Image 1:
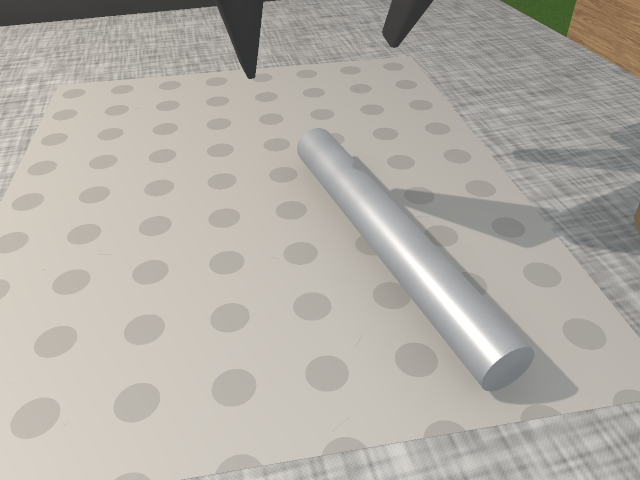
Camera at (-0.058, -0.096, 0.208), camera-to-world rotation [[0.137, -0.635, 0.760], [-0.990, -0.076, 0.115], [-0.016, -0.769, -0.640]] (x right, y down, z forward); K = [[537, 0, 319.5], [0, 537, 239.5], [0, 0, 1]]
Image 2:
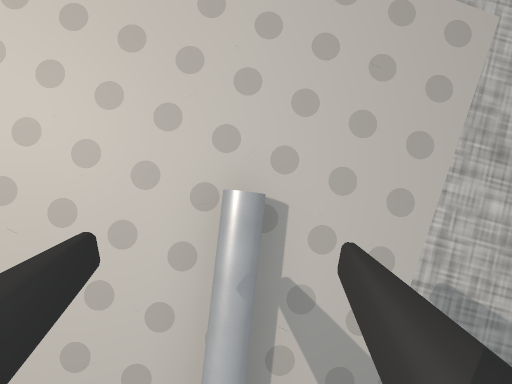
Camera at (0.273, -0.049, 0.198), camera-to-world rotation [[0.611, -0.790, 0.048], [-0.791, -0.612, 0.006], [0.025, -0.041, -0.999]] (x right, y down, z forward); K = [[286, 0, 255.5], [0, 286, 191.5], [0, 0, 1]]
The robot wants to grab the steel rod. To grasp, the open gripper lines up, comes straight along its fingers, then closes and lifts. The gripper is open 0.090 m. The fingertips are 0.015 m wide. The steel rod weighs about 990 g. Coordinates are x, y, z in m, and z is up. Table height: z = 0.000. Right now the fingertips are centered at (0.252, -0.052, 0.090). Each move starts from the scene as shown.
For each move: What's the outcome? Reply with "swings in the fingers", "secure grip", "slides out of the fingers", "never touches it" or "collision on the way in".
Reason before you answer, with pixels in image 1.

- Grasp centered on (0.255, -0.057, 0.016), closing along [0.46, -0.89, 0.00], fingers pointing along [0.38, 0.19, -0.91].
Open fingertips: (267, 174) and (391, 149)
Their height above the table: 0.016 m
Way in: clear.
The fingers overlap it by 0.016 m from their tips.
Width at the pads: 0.027 m
Once gripped, the pads press on it about 10° from head-on.
Weight: about 990 g
Center of mass: (387, 230)
That's more twist than the pads can resist.
Answer: swings in the fingers

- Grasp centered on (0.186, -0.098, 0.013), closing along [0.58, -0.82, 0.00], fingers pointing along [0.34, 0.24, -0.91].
Open fingertips: (318, 255) and (449, 208)
Their height above the table: 0.013 m
Way in: clear.
The fingers overlap it by 0.019 m from their tips.
Width at the pads: 0.027 m
Once gripped, the pads press on it about 5° from head-on.
Weight: about 990 g
Center of mass: (387, 230)
The pads can hold that.
Answer: secure grip

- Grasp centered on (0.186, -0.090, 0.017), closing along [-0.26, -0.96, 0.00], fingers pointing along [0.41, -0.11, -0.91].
Open fingertips: (302, 207) and (451, 243)
Their height above the table: 0.017 m
Way in: clear.
The fingers overlap it by 0.015 m from their tips.
They meet a corner or a slope.
That's too steep for friction to hold.
Answer: slides out of the fingers
